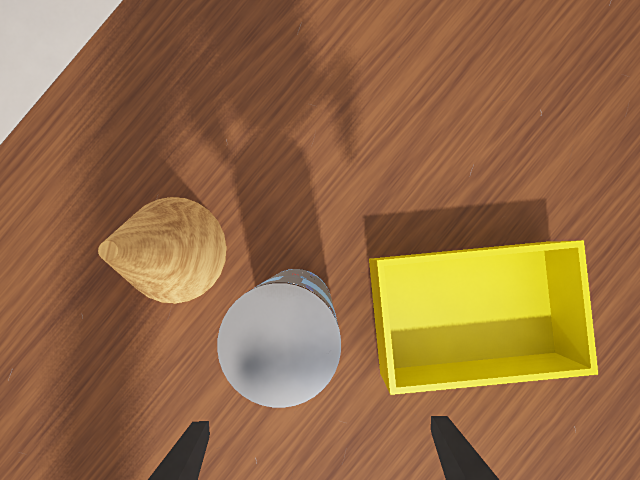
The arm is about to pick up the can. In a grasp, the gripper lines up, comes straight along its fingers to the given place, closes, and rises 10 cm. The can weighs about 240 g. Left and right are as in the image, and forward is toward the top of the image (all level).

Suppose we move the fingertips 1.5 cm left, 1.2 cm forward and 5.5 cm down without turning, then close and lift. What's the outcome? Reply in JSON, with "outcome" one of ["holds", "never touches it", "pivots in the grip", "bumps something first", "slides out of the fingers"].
{"outcome": "holds"}
